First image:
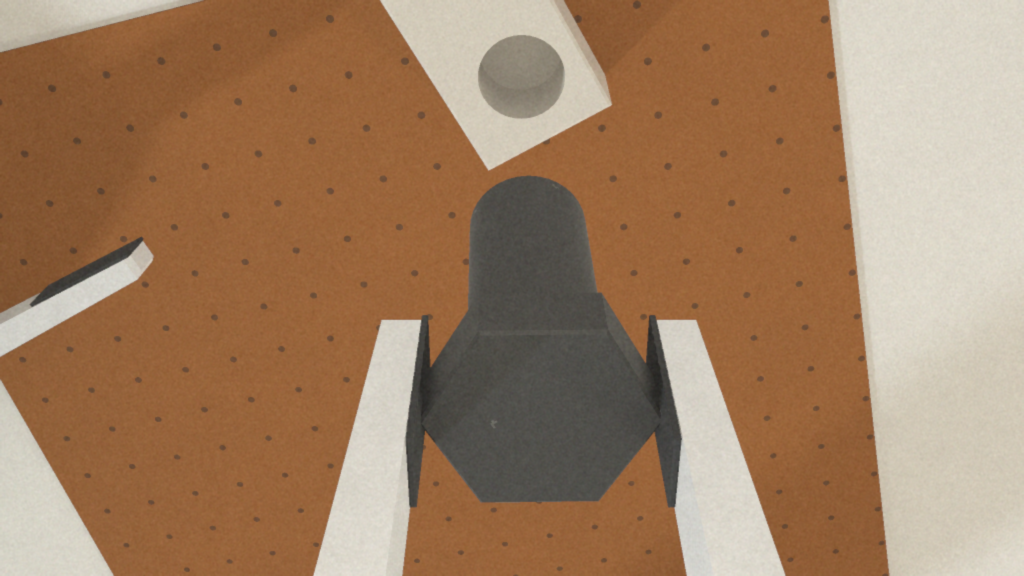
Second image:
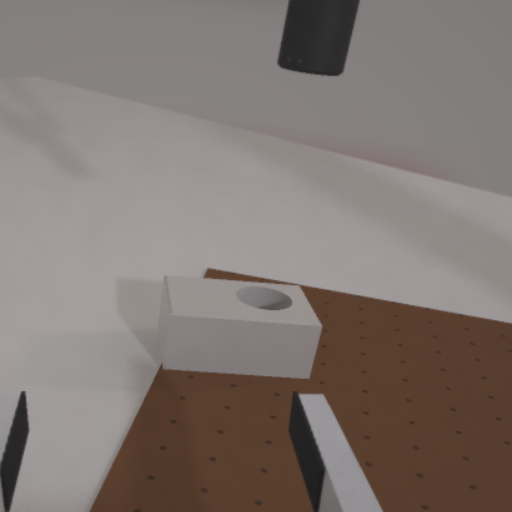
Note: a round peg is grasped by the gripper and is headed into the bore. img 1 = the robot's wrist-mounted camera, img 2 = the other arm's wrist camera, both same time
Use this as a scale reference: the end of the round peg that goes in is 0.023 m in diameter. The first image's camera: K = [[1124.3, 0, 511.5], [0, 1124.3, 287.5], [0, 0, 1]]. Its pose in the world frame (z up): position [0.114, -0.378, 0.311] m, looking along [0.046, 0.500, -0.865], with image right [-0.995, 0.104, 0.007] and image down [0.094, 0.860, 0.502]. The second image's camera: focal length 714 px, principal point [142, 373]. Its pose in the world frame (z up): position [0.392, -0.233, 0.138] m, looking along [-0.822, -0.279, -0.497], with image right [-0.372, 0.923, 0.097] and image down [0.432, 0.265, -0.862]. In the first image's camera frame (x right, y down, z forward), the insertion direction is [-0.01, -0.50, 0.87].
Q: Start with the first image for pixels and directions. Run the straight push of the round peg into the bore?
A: Yes. It's lined up and straight, so push it straight in.

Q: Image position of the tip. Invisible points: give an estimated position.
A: [527, 225]

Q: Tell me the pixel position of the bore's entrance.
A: [521, 77]

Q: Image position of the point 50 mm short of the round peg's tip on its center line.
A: [537, 369]

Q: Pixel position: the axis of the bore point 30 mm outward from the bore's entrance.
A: [523, 119]

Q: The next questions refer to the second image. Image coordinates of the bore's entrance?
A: [264, 297]

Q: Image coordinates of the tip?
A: [309, 70]

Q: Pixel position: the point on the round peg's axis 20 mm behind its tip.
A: [322, 6]

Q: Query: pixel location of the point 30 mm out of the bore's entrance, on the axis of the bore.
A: [278, 227]

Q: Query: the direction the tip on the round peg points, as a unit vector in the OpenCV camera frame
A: [-0.11, 0.87, 0.49]

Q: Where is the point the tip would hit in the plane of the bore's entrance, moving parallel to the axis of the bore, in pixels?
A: [263, 298]

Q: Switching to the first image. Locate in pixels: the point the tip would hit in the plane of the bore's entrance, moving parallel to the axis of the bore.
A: [521, 77]
